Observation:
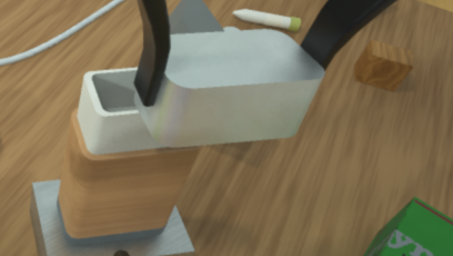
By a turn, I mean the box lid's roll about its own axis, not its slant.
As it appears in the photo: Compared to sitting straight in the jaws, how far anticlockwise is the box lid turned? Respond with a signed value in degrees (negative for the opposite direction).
0
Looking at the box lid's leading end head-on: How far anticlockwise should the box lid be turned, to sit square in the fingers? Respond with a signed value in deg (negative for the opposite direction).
0
